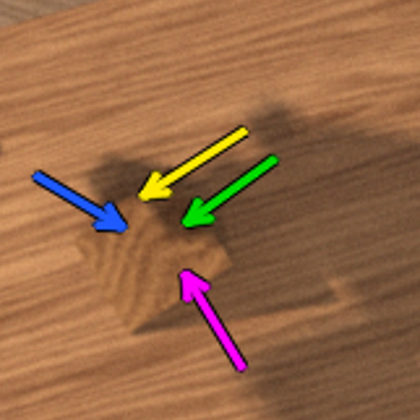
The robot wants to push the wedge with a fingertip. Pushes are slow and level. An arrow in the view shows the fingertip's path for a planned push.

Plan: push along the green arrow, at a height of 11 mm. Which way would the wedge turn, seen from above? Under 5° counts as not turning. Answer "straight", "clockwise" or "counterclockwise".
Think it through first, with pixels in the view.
The push goes from (273, 159) to (187, 222).
In the view, it goes mostly left.
The center of mass is at (165, 242).
The push's line passes through the center of mass.
Pushing left, through the center of mass, slides it with almost no turn.
Answer: straight
